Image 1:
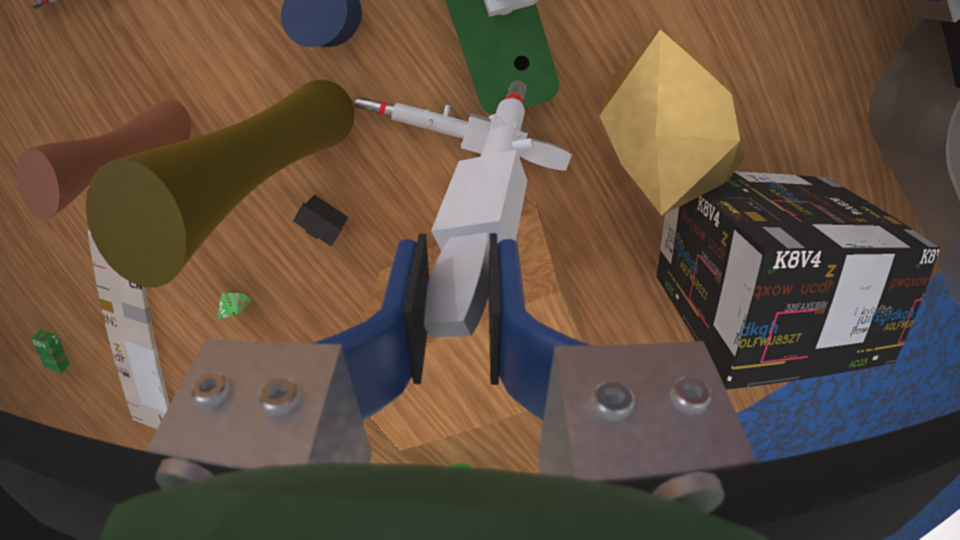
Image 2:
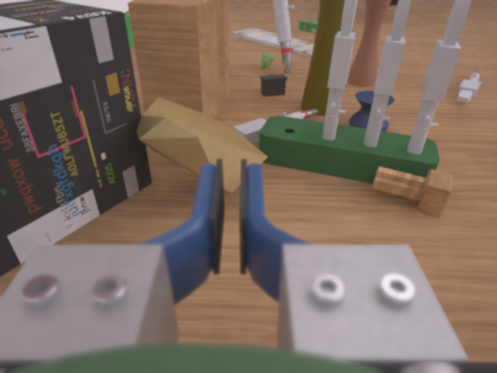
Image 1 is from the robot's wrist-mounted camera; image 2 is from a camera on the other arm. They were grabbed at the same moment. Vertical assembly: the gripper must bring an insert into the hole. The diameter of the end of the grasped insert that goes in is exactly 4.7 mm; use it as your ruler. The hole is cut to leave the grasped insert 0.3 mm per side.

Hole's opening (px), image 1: (521, 63)
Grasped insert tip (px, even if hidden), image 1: (518, 86)
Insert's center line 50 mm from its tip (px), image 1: (488, 187)
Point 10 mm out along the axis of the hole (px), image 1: (524, 64)
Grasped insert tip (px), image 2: (288, 73)
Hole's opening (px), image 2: (289, 130)
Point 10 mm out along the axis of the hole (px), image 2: (291, 113)
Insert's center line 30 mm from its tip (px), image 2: (281, 10)
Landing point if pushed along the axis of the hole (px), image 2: (283, 126)
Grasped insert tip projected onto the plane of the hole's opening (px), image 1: (512, 78)
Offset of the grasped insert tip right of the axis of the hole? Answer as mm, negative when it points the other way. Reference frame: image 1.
-3.1
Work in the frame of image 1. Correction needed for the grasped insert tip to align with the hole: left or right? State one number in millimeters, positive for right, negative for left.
3.1
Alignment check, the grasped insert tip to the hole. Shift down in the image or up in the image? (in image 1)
Up
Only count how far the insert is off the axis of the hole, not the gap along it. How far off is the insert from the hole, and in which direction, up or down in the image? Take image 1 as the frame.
5.5 mm down
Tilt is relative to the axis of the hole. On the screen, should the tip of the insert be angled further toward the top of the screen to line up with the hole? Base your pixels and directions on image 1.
No
